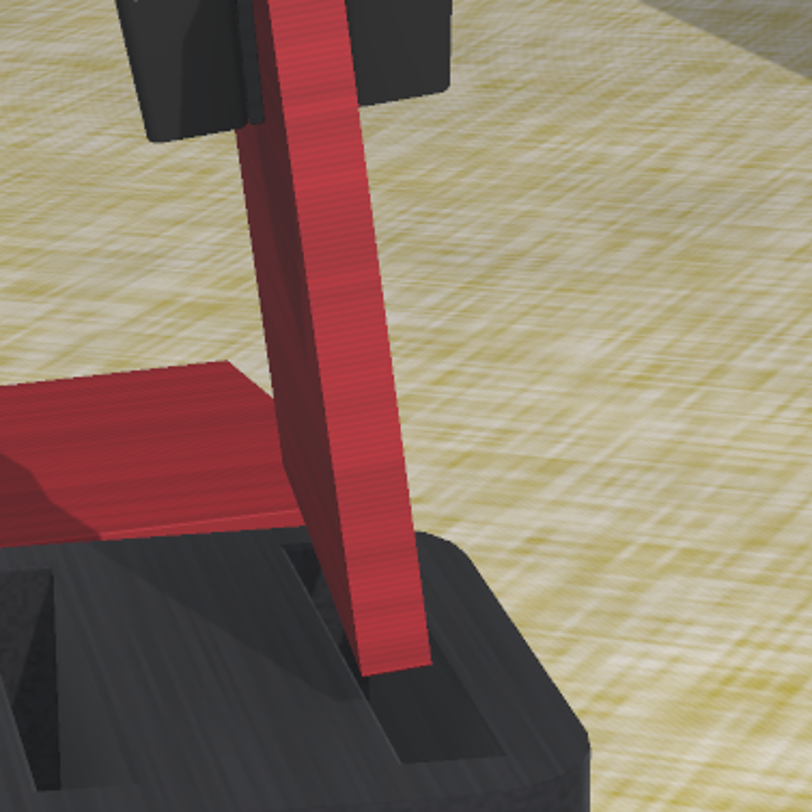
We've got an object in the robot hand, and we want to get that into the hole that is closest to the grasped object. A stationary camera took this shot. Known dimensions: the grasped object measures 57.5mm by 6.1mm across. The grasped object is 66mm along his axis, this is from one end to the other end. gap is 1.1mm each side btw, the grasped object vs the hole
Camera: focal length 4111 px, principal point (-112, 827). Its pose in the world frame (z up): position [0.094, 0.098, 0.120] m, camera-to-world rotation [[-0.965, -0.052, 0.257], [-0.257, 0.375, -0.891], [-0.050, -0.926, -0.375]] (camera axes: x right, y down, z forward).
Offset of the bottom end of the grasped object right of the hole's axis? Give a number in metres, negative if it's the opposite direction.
-0.0029
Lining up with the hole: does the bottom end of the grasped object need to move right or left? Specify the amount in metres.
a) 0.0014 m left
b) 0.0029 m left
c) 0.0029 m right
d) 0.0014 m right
c
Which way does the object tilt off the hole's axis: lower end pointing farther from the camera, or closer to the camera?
farther
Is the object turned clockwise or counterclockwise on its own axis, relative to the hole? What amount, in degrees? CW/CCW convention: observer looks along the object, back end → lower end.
clockwise, 3°
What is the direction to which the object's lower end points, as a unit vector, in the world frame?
[-0.11, -0.06, -0.99]
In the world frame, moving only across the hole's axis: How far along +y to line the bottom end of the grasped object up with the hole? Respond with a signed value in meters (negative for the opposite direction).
+0.0075
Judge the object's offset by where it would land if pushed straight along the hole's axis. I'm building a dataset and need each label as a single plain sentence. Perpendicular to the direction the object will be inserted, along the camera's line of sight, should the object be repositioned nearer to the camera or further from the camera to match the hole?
It should be repositioned nearer to the camera.
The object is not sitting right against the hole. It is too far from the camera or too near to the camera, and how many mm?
Too far from the camera, by 8.1 mm.
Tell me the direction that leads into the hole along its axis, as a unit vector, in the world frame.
[0.00, 0.00, -1.00]
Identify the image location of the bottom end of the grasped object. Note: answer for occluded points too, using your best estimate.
(352, 560)
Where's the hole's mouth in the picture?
(384, 642)
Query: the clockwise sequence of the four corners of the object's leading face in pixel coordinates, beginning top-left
(283, 467), (344, 456), (431, 666), (362, 678)
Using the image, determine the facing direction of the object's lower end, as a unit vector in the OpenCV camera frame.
[0.17, 0.90, 0.40]
